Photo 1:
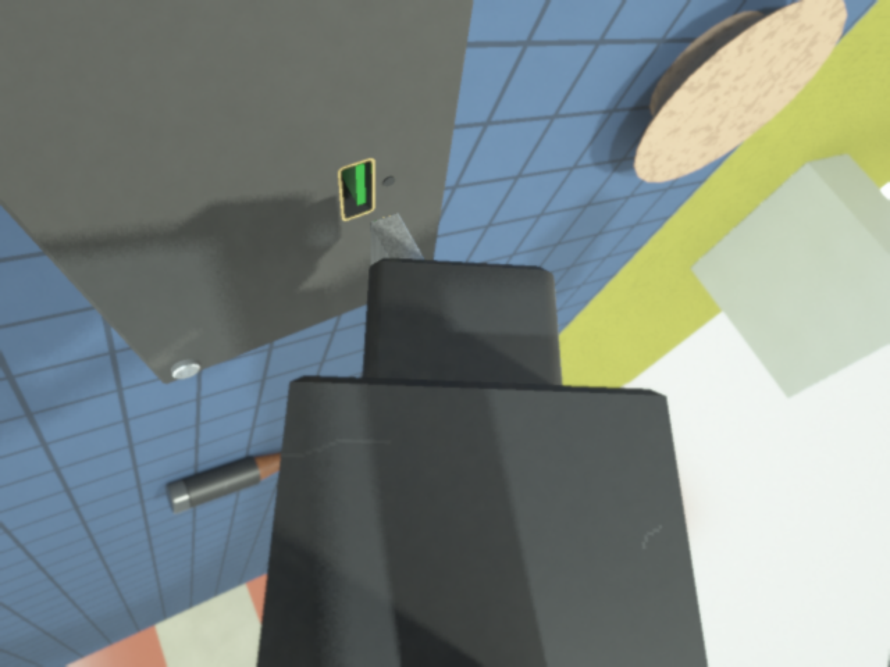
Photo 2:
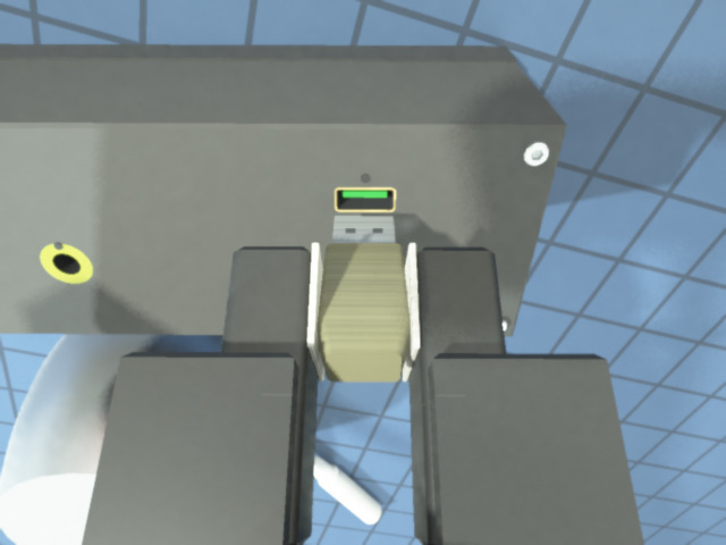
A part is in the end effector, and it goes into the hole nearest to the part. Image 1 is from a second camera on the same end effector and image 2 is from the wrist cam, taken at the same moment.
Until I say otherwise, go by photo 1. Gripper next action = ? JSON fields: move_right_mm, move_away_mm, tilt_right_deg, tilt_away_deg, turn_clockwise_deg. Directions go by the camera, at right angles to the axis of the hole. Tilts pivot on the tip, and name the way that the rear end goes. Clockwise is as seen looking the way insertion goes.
{"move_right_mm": 0.1, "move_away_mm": 0.2, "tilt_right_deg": 0, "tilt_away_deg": 0, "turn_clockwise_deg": 0}
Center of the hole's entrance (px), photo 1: [357, 191]
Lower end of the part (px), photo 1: [383, 239]
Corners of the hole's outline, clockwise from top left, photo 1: [339, 169], [372, 159], [372, 209], [344, 219]
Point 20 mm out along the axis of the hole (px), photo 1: [413, 293]
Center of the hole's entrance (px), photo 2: [365, 199]
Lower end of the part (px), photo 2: [364, 224]
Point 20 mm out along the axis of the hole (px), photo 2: [364, 252]
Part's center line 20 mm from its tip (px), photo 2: [363, 286]
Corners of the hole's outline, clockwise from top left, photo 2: [336, 189], [394, 189], [393, 210], [336, 209]
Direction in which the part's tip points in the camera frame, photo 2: [0.00, -0.61, 0.79]
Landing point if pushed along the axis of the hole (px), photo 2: [364, 200]
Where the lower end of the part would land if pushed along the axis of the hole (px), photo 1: [356, 190]
